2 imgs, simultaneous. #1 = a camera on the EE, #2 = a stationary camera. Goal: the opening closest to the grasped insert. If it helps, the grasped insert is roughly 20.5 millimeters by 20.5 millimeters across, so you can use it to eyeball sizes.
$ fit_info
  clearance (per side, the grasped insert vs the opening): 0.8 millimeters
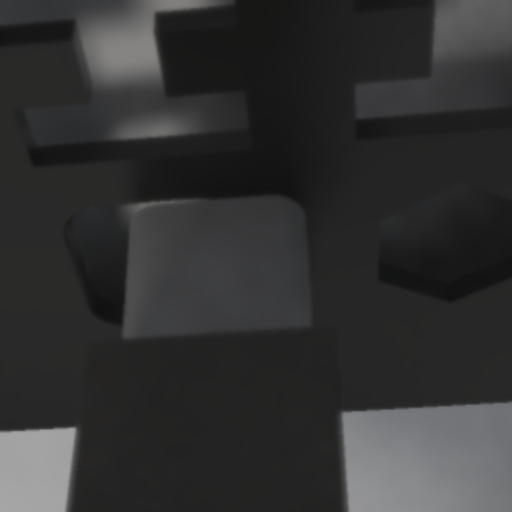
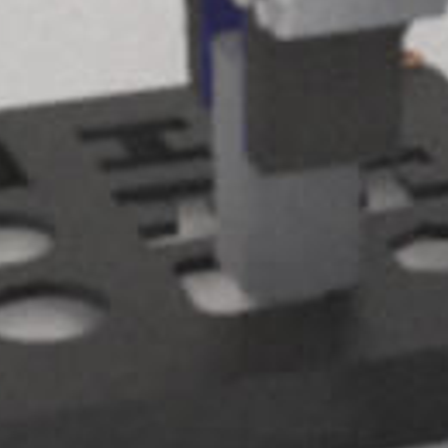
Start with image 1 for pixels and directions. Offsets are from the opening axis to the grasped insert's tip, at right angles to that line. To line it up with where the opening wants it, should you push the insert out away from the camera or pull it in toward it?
Push out

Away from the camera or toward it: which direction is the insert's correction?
Away from the camera.

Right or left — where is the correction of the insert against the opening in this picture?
Left
